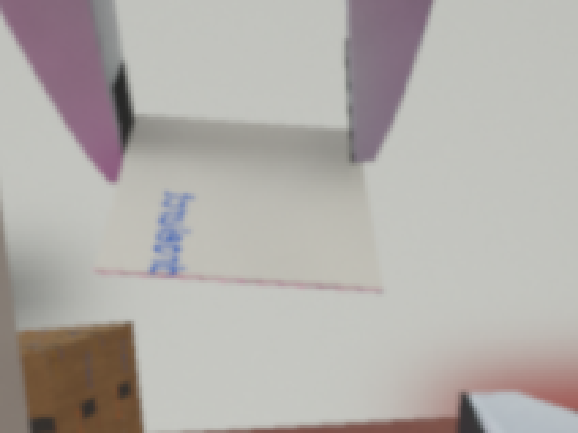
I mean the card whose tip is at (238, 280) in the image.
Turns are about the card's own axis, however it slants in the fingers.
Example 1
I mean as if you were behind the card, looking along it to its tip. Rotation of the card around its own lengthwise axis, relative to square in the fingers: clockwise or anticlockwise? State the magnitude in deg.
10° anticlockwise

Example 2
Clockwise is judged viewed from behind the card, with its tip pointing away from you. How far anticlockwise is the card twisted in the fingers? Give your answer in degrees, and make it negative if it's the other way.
+10

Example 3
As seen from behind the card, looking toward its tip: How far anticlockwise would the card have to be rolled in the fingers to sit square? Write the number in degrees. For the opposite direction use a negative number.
-10

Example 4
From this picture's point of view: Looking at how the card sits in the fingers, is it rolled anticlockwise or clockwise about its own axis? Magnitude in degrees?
10° clockwise
